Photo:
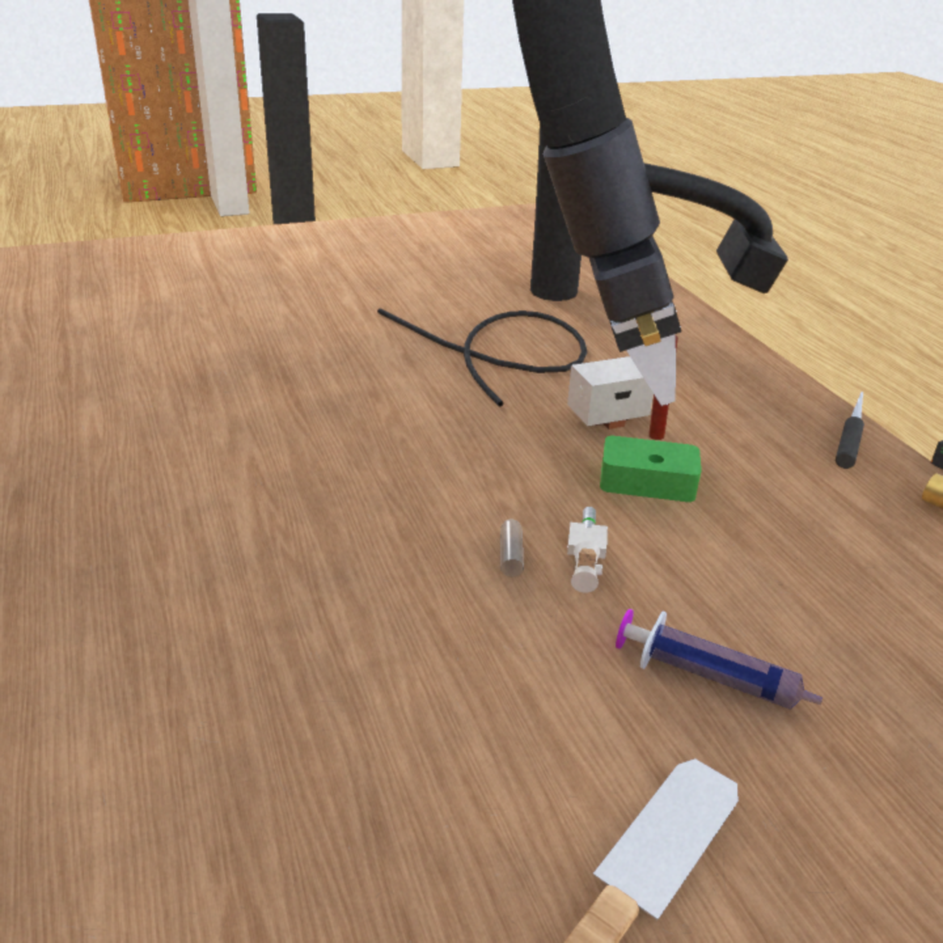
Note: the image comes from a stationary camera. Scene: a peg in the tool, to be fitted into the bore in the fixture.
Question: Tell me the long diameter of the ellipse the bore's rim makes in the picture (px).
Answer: 16
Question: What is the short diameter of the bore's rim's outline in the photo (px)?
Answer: 8
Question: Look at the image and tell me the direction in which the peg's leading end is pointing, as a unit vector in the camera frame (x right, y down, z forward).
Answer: [0.00, 0.82, 0.57]
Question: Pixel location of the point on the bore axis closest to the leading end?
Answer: (659, 441)
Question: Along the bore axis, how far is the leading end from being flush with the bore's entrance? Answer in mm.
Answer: 12.3 mm
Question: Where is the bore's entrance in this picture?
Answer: (656, 458)
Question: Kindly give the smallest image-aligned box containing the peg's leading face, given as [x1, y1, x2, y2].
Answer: [648, 431, 664, 440]
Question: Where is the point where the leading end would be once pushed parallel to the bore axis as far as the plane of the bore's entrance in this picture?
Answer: (653, 452)
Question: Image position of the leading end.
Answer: (656, 435)
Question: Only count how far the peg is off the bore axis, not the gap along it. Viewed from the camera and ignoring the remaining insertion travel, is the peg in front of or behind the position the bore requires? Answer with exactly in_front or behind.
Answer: behind
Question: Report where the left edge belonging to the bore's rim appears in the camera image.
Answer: (648, 457)
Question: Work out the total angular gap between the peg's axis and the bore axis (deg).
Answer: 3
